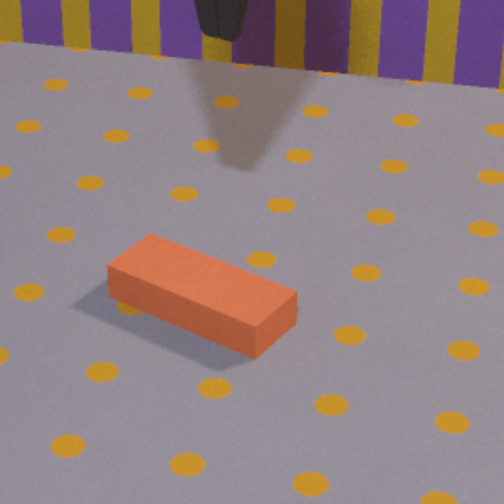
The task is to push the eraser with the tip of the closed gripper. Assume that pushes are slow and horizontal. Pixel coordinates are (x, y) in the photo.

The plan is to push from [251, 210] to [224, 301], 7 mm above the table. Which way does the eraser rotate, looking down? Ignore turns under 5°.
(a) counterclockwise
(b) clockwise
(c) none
b
